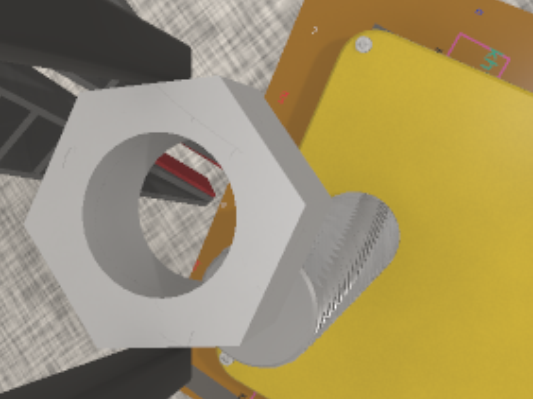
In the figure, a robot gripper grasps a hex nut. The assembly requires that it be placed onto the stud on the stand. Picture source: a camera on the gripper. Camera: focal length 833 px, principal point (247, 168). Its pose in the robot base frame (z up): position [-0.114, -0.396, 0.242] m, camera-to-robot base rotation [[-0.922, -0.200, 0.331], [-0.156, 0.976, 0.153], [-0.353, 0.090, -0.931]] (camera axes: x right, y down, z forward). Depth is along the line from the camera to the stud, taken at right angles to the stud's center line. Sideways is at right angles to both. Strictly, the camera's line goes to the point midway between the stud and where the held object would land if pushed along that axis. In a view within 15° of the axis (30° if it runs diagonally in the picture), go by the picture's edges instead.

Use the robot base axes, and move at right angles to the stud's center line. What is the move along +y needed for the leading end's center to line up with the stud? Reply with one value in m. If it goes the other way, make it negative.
0.0177
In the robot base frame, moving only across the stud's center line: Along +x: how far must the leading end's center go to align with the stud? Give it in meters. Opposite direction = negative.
-0.0084
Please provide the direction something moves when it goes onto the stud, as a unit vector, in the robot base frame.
[0.00, 0.00, -1.00]
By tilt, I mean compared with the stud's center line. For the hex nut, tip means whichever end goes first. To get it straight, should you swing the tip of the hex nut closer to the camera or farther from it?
closer
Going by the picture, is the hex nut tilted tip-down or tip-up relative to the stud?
tip-down
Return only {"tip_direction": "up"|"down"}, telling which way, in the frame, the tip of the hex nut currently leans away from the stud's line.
{"tip_direction": "down"}
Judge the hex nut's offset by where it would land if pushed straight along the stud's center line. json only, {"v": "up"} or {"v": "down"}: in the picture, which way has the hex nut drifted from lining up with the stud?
{"v": "up"}
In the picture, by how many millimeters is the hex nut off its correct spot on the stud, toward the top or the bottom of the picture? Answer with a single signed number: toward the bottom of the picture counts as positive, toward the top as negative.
-19.1 mm
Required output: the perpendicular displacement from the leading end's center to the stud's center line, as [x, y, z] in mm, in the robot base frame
[-8.4, 17.7, 0.0]
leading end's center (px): (204, 209)
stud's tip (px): (255, 306)
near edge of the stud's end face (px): (305, 282)
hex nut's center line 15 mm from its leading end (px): (171, 213)
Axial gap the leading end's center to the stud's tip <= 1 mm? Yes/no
no
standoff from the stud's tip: 0.0105 m
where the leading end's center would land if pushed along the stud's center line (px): (227, 201)
